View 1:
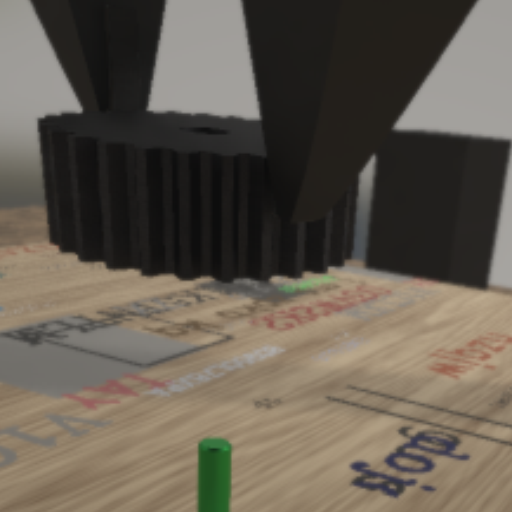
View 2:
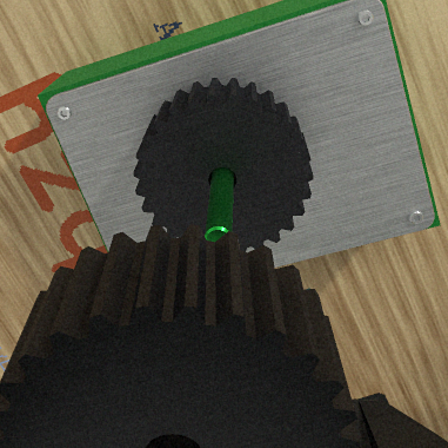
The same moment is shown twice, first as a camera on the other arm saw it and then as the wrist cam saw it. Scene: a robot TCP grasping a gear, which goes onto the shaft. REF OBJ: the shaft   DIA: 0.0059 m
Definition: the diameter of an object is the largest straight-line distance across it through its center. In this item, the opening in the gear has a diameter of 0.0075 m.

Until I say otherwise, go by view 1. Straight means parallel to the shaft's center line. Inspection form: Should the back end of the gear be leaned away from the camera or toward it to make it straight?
The back end should be leaned 4° away from the camera.
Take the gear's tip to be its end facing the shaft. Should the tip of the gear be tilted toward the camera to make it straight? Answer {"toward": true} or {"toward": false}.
{"toward": true}
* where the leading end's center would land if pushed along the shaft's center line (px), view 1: (203, 433)
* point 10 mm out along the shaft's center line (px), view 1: (215, 387)
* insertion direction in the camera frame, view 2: [0.05, -0.30, 0.95]
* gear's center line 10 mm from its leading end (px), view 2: (175, 413)
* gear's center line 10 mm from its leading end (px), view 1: (205, 172)
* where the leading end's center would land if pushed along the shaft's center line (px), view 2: (196, 237)
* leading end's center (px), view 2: (180, 355)
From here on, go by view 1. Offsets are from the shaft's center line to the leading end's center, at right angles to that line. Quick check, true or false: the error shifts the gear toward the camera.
False
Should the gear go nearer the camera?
Yes
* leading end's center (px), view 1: (205, 240)
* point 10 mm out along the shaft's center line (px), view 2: (215, 268)
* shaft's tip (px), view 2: (218, 239)
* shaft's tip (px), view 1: (214, 442)
